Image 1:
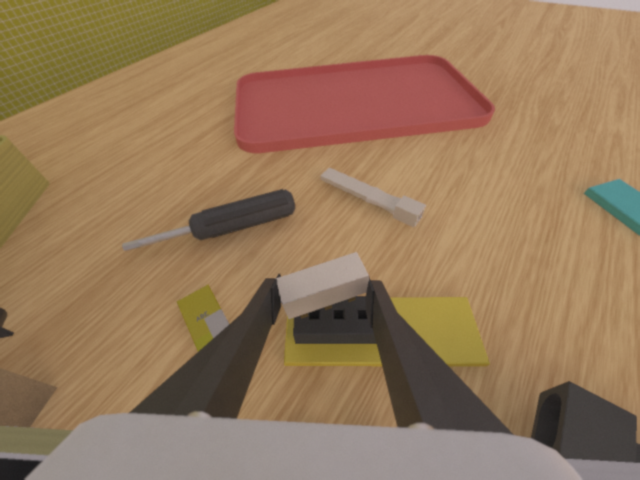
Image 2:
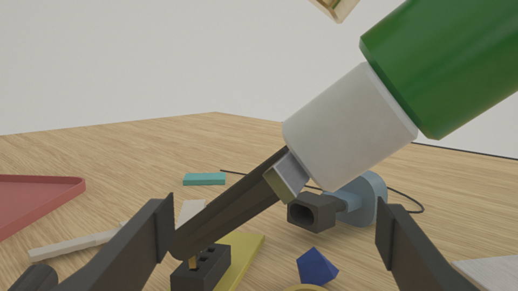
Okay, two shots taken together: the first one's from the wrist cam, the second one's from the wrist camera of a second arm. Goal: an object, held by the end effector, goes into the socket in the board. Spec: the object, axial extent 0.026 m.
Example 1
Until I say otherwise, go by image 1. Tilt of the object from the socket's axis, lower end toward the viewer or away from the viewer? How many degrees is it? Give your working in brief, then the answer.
If it were straight, the object would be seen about 26° from end-on
It's seen about 27° from end-on
Its top leans 27 - 26 = 1° away from the viewer, so its lower end points toward the viewer
Answer: 1 degree toward
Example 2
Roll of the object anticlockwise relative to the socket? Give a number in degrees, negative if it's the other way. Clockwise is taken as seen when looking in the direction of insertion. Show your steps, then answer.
Across its lower end, its midline runs from (300, 315) to (354, 296)
Matched to the socket, that would run from (299, 307) to (356, 304)
So it's rolled about 18° anticlockwise
Answer: 18
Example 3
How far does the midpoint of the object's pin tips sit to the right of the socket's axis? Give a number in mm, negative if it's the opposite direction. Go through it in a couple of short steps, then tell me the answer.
Lower end at (327, 306), socket at (338, 314)
Gap along the axis ≈ 4.9 mm
Pushed straight in, it lands at (327, 310)
Its miss has a component of 11.1 px to the left
Scale that way ≈ 2.03 px/mm
Offset = 11.1 / 2.03 = 5.5 mm
Answer: -5.5
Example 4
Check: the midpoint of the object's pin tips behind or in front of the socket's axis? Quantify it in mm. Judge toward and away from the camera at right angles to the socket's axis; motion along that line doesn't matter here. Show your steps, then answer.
Image 1: lower end at (327, 306), socket at (338, 314)
Image 2: lower end at (195, 254), socket at (202, 258)
Let g be the gap along the axis, d the offset away from image 1's camera, and s the offset to the right in image 1
s ≈ -5.5 mm
In image 1 it looks 3.3 mm out along the axis: 0.42 g + 0.91 d + 0.04 s = 3.3
In image 2 it looks 2.5 mm out along the axis: 0.89 g + 0.21 d + 0.4 s = 2.5
Solving: g = 4.9 mm, d = 1.6 mm
Answer: 1.6 mm behind
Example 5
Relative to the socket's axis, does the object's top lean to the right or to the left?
Left
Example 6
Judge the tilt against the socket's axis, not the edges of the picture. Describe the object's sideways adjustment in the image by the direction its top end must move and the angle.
Right, 6°
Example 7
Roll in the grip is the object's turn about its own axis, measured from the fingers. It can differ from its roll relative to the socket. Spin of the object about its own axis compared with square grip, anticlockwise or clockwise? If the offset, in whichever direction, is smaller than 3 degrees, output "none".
Anticlockwise
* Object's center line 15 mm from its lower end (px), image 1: (324, 290)
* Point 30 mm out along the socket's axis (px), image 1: (340, 283)
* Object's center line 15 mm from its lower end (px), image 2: (192, 231)
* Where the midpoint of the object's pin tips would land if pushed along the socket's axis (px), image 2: (195, 262)
